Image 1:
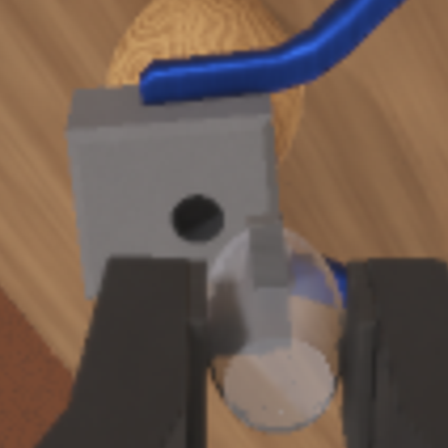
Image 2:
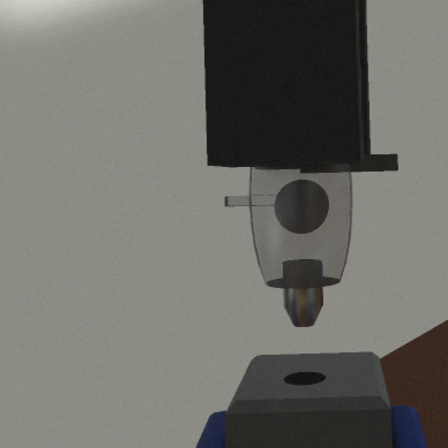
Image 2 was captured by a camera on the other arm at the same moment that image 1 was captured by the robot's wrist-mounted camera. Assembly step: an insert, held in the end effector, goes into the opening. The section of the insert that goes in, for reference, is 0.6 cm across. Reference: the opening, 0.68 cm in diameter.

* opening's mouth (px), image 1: (197, 219)
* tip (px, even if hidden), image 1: (266, 246)
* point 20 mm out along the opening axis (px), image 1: (197, 292)
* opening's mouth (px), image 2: (304, 378)
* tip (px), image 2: (303, 324)
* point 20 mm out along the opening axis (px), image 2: (301, 252)
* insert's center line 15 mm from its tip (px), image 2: (301, 223)
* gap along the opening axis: 10.3 mm
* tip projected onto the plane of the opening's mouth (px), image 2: (305, 396)
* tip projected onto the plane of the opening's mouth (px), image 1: (263, 210)

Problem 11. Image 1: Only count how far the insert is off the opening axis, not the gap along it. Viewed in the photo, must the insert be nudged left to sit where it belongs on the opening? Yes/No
Yes

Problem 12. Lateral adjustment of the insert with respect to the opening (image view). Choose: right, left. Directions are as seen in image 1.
Left

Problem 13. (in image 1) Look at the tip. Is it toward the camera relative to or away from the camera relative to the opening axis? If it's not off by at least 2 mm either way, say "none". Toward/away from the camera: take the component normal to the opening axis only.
none

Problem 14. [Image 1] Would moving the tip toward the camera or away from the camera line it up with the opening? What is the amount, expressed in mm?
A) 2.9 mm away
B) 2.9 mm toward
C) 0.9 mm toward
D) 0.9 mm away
D
